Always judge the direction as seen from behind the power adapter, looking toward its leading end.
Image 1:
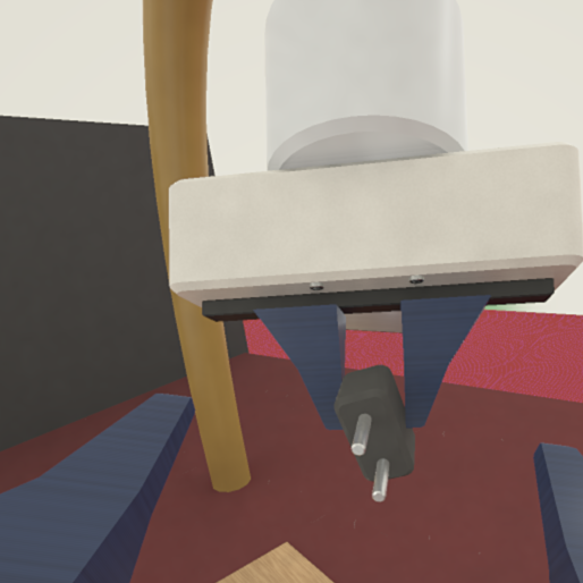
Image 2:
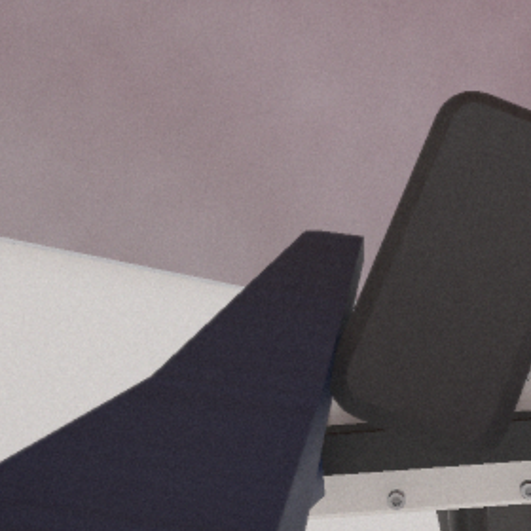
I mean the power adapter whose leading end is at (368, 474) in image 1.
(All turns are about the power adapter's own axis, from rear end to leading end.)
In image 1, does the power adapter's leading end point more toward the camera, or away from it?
Toward

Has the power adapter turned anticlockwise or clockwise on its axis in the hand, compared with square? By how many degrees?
14 deg clockwise
